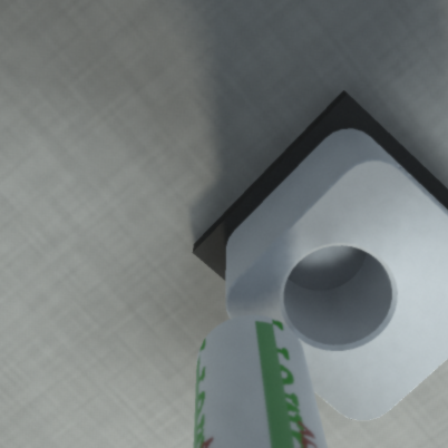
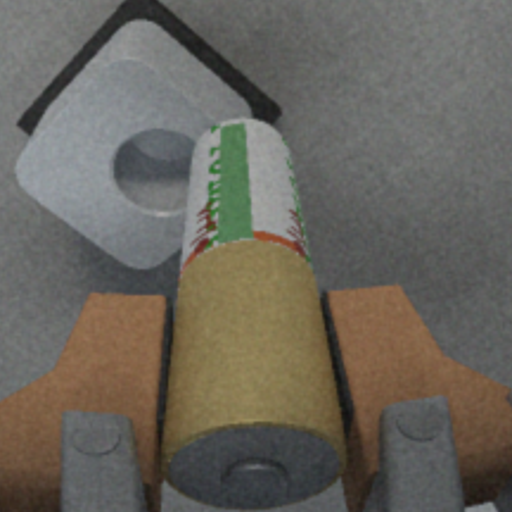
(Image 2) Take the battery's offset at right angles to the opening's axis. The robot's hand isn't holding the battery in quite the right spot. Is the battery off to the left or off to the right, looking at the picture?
It's off to the right.
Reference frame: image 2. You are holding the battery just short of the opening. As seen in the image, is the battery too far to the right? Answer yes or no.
Yes
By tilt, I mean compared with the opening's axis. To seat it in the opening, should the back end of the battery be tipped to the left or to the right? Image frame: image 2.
right
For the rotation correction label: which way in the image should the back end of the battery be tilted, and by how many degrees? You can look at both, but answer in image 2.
Right, 2°
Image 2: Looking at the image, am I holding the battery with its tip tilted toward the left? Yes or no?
No
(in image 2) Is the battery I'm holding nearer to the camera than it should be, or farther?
It's nearer than it should be.
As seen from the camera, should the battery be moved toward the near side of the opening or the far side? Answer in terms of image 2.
far
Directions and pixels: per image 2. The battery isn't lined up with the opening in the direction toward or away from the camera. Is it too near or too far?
Too near
